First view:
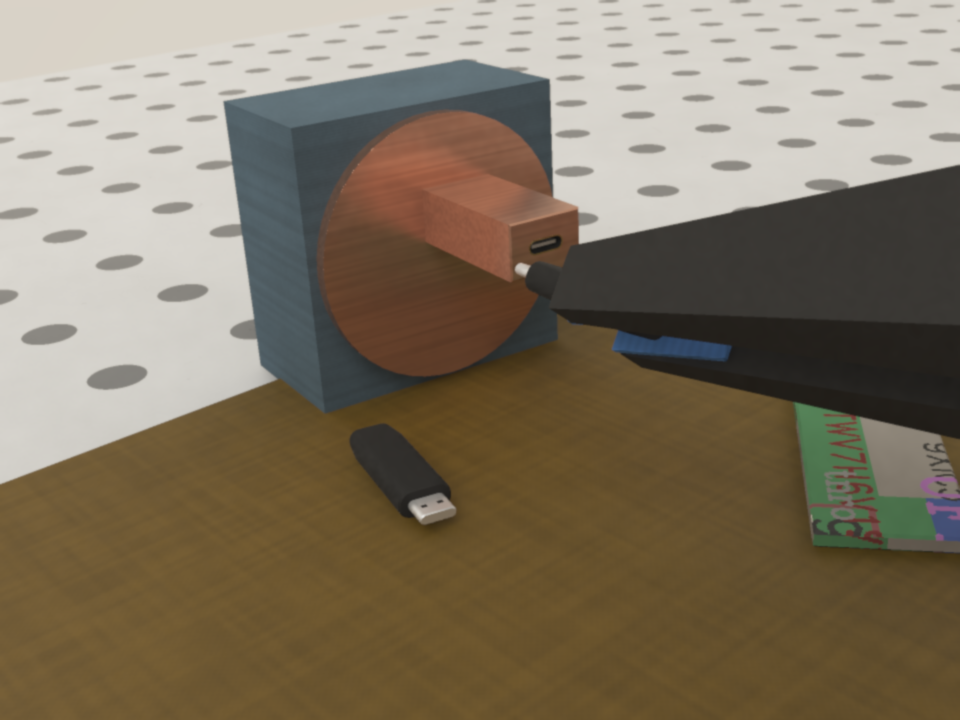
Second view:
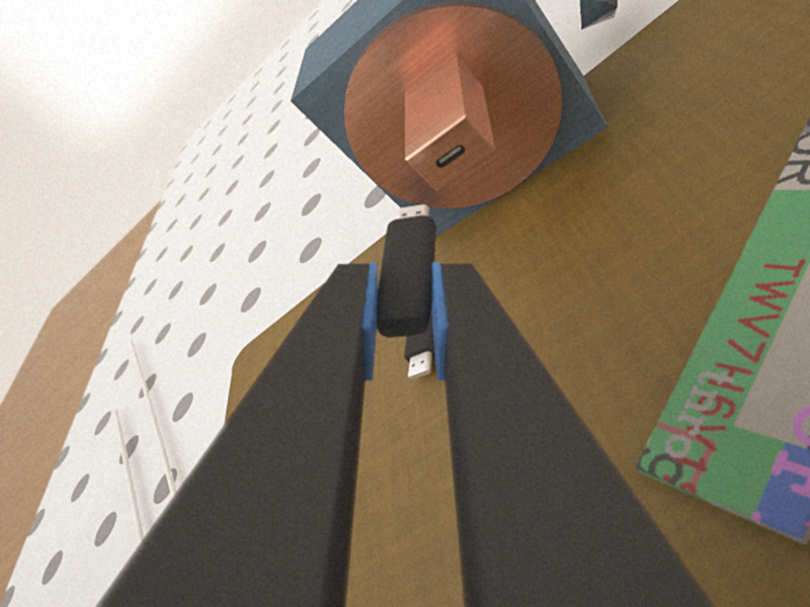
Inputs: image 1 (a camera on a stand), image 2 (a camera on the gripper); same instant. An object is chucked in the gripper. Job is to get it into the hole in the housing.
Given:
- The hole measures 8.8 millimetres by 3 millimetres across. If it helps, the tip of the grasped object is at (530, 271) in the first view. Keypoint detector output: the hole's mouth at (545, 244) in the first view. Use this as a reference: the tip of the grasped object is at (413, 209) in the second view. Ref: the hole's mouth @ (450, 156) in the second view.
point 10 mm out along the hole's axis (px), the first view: (572, 255)
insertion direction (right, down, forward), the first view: [-0.54, -0.32, 0.78]
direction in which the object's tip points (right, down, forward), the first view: [-0.50, -0.29, 0.82]
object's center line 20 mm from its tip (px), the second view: (408, 261)
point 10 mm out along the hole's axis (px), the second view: (452, 178)
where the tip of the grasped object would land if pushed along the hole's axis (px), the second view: (412, 183)
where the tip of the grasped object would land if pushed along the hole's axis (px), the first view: (499, 257)
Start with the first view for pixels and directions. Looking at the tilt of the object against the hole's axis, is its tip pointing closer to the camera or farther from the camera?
farther
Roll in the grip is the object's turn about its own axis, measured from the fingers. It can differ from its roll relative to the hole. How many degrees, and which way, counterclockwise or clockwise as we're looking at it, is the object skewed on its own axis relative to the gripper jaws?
13 degrees counterclockwise
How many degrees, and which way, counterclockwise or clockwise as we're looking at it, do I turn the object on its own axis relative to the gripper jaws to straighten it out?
13 degrees clockwise
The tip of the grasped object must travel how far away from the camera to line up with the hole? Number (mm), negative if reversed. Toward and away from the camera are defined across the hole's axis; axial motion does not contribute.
+10.7
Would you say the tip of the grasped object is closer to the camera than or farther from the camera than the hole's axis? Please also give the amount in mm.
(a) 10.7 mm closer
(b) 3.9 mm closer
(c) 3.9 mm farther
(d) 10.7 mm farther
a
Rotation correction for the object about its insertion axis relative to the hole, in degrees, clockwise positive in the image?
-27
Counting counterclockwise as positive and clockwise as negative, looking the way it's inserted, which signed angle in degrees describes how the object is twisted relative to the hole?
-27°
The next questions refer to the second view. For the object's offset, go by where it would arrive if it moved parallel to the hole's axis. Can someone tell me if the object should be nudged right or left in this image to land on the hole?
It should be nudged right.
